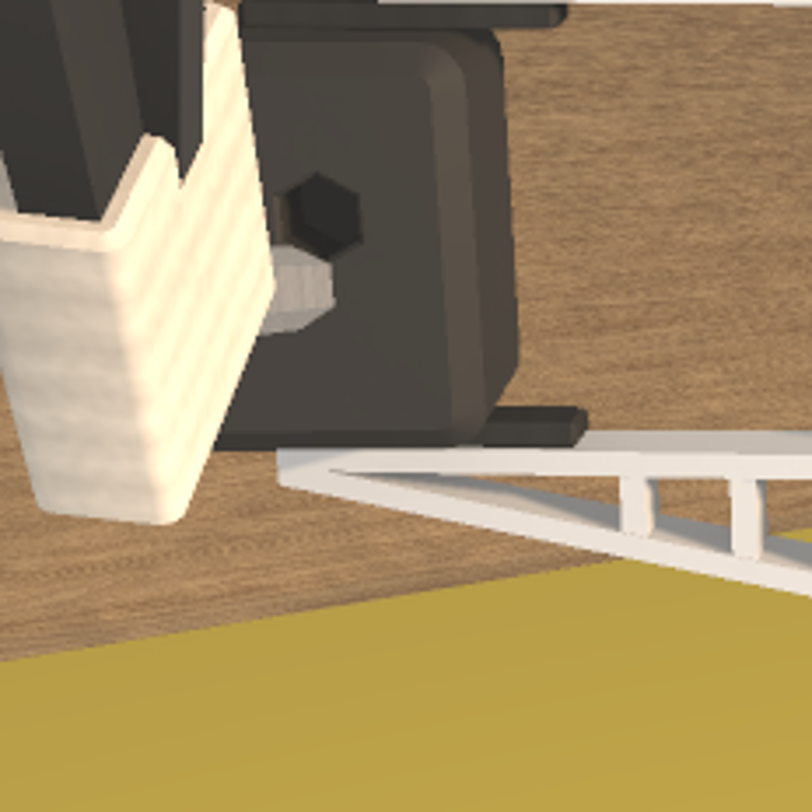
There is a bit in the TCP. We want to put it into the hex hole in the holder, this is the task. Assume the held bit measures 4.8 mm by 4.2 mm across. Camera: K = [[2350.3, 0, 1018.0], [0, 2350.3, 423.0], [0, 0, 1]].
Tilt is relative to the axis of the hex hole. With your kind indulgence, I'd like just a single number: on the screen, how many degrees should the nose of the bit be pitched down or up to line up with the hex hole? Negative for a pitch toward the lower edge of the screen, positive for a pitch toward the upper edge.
+12°

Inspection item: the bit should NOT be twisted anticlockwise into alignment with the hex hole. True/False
True

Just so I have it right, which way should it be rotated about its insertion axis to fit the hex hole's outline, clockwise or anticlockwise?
Clockwise

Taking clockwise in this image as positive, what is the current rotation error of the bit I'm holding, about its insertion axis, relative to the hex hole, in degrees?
-4°

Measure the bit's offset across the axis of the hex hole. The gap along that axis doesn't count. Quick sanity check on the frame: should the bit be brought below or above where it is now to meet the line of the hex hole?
Above

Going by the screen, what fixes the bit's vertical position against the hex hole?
Bring it higher

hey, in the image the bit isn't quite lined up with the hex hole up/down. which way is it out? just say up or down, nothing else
down

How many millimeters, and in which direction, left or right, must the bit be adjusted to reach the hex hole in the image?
1.1 mm, left

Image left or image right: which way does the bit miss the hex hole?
Image right

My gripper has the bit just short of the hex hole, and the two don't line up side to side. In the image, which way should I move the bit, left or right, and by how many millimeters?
Left, 1.1 mm
